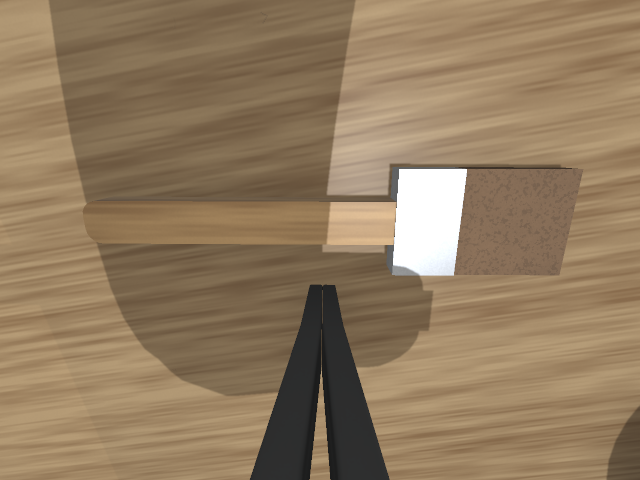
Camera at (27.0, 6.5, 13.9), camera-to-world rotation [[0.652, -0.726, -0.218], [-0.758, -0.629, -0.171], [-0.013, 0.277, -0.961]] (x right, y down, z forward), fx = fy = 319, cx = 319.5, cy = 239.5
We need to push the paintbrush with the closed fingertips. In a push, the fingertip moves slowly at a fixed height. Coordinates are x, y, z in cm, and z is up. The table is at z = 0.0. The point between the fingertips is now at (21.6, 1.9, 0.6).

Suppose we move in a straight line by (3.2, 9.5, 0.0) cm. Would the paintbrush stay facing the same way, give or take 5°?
No.
